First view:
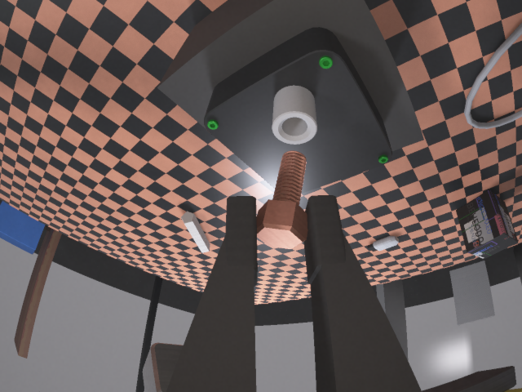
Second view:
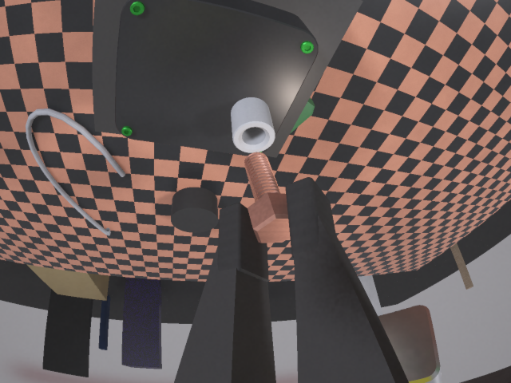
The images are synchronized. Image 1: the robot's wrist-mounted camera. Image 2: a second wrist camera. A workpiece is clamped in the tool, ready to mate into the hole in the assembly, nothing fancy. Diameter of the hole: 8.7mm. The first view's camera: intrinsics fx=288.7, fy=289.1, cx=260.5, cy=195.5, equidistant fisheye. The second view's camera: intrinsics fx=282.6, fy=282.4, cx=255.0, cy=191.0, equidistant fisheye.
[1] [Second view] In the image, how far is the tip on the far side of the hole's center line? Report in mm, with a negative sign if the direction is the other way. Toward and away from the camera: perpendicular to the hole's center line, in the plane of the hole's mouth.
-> -1.3

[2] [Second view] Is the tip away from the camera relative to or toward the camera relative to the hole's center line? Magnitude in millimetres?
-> 1.3 mm toward

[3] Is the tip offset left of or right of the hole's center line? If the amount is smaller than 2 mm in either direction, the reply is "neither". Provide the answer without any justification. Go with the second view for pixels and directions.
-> neither

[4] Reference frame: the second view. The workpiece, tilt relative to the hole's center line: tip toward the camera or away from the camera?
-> away

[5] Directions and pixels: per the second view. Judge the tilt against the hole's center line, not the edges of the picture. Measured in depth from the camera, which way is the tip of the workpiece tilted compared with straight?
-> Away from the camera

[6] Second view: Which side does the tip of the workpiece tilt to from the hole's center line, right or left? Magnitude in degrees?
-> 7 degrees left
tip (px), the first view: [294, 158]
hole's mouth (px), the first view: [294, 129]
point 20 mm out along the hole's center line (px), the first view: [294, 176]
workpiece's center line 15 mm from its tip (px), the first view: [286, 197]
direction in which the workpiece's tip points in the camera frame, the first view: [0.21, -0.81, 0.54]
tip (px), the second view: [255, 160]
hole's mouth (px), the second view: [254, 138]
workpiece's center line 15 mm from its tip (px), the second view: [267, 194]
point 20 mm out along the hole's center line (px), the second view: [260, 181]
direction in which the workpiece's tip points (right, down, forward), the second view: [-0.22, -0.73, 0.65]
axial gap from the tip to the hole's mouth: 12.0 mm
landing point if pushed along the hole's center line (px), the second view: [251, 136]
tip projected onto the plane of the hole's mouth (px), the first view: [294, 132]
